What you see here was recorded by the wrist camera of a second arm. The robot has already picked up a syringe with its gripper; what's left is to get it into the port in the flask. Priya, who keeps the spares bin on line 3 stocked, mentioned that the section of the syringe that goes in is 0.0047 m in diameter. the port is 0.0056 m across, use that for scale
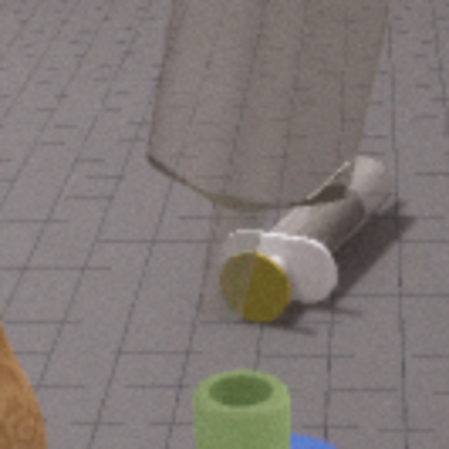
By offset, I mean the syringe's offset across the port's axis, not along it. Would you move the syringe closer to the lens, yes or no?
Yes
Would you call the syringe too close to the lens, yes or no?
No
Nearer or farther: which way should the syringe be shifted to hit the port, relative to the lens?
Nearer
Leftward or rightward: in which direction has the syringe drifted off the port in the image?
Leftward
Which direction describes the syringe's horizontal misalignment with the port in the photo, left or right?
Left
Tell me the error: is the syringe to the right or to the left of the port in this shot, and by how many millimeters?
To the left, 2 millimeters
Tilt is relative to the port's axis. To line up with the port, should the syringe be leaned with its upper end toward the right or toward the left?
Its upper end should be leaned toward the left.
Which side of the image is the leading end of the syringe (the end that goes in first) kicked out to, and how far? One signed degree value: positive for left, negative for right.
13°
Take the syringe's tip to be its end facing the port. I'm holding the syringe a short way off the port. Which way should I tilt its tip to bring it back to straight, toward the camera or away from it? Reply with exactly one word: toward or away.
away
